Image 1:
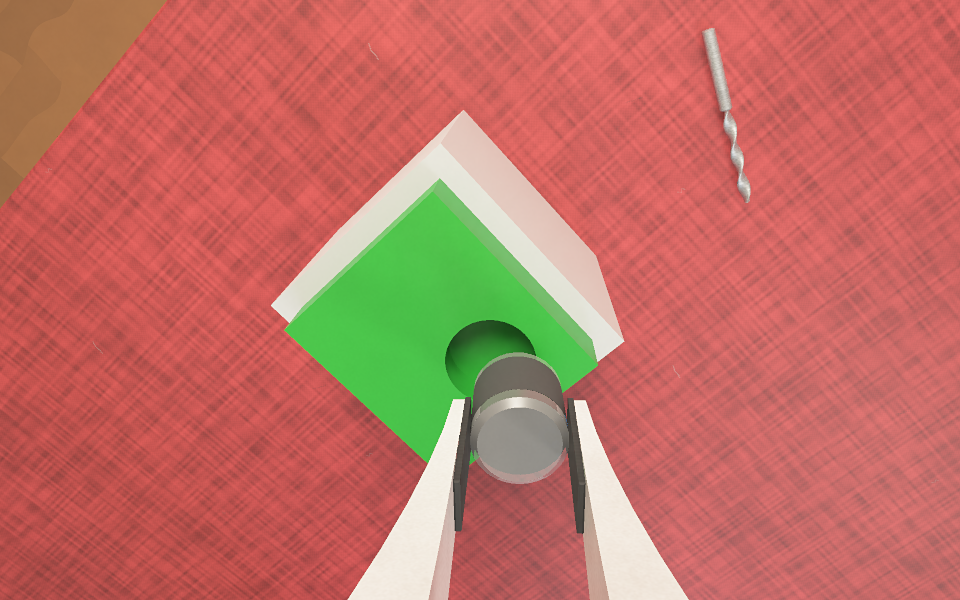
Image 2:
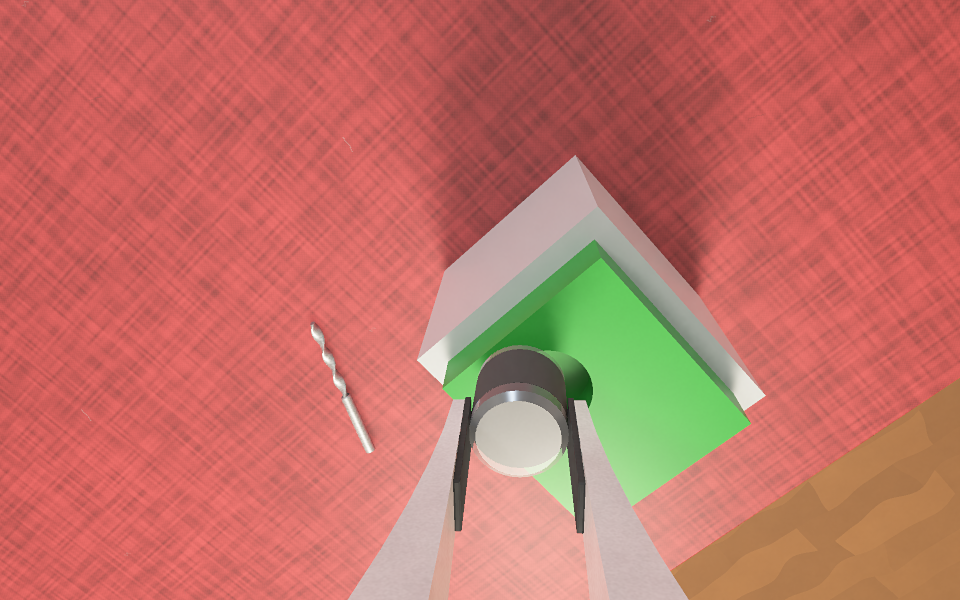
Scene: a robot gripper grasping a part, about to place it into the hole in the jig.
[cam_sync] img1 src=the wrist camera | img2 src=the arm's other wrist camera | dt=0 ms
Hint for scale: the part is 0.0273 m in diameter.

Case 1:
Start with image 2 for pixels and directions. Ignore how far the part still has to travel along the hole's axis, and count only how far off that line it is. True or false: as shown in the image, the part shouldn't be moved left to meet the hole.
True
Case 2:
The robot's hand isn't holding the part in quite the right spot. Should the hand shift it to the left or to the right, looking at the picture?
It should shift it to the right.
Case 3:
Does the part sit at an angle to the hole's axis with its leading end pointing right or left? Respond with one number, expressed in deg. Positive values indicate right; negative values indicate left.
+1
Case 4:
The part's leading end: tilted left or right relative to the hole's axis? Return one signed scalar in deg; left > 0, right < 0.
-1
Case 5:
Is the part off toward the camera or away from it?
toward
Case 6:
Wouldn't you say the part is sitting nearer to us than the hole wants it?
Yes
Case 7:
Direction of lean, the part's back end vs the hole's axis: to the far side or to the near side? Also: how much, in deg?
0°
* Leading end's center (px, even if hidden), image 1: [517, 389]
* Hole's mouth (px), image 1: [490, 362]
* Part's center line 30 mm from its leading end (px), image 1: [519, 439]
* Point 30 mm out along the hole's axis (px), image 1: [486, 408]
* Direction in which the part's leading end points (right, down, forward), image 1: [0.03, -0.34, 0.94]
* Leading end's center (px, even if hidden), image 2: [521, 382]
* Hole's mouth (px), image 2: [547, 391]
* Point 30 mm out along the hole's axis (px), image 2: [551, 441]
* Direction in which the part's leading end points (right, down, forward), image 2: [0.08, -0.36, 0.93]
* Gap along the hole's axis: 6.0 mm
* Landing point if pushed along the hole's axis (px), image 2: [521, 373]
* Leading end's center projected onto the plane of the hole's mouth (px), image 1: [517, 380]
